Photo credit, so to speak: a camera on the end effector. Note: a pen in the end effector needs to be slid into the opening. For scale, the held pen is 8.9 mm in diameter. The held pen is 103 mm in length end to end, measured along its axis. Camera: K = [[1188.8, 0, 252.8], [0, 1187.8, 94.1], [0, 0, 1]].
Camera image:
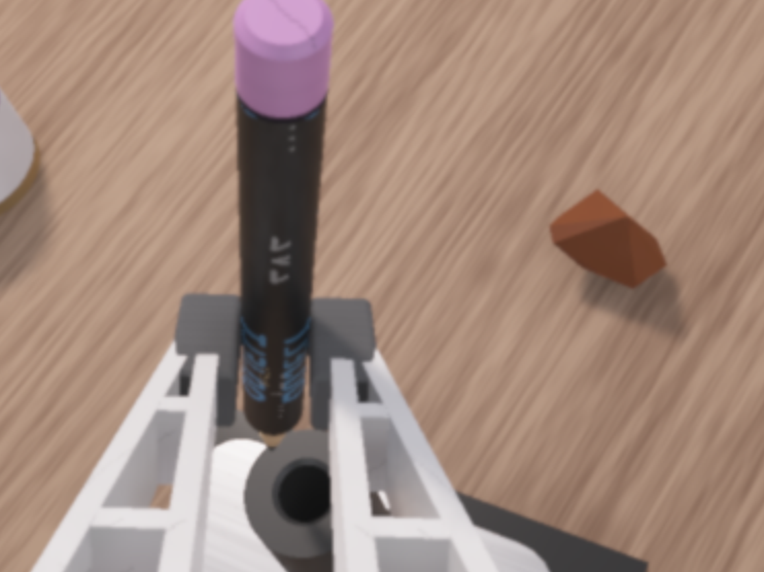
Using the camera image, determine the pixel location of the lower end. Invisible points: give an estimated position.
(272, 448)
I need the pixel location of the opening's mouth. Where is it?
(305, 491)
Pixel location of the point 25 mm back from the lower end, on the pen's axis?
(273, 382)
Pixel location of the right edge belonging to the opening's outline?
(333, 488)
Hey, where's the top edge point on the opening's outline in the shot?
(304, 462)
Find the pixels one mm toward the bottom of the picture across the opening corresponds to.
6.2
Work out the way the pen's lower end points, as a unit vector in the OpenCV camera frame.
[0.00, 0.61, 0.79]
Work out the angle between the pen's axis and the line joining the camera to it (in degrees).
20.9
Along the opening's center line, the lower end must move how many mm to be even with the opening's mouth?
10.1 mm
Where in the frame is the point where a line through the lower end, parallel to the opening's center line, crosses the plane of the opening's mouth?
(287, 471)
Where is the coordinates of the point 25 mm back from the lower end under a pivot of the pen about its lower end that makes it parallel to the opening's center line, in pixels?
(228, 382)
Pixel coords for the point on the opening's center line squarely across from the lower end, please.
(290, 468)
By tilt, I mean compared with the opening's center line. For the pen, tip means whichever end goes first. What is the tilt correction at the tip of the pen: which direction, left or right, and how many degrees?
Right, 14.9°
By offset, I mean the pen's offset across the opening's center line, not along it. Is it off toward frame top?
Yes
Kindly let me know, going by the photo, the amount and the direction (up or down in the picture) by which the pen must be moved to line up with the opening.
Down, 3.6 mm
